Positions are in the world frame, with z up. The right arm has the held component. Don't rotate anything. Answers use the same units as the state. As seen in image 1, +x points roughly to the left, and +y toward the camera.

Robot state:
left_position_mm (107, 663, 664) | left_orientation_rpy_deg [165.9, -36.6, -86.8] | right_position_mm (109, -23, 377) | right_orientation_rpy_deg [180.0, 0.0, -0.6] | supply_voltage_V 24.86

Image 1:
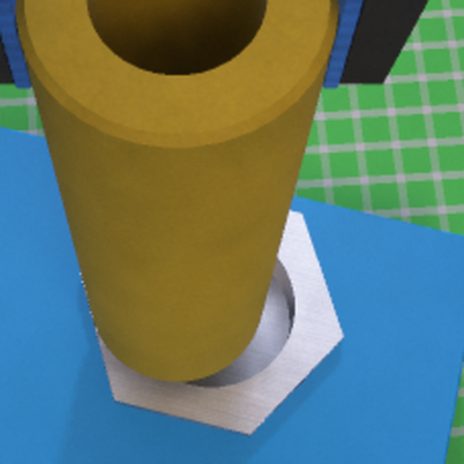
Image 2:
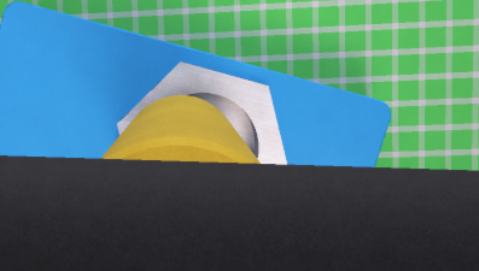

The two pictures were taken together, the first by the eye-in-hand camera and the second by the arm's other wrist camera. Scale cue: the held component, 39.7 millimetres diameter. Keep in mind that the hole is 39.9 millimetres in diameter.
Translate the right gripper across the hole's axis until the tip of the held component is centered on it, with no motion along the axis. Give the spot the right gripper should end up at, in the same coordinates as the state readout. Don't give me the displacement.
(101, -23, 377)
